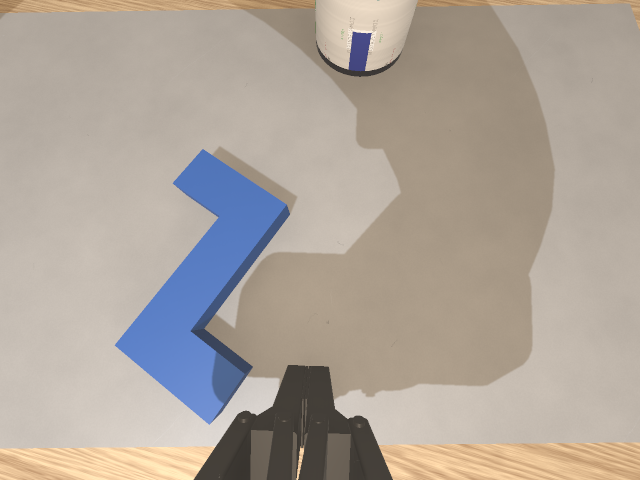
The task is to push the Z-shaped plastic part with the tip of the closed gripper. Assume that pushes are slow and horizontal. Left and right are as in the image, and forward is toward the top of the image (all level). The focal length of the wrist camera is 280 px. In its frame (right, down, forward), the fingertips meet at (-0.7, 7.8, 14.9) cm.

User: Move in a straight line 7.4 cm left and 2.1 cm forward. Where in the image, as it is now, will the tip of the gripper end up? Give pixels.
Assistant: (173, 343)

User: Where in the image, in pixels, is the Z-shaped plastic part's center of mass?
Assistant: (211, 272)

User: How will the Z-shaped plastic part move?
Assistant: It slides, and turns clockwise by about 35° (seen from above).

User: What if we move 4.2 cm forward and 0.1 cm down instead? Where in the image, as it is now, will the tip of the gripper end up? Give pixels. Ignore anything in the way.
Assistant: (308, 305)

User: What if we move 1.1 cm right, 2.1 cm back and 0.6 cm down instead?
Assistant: (329, 427)
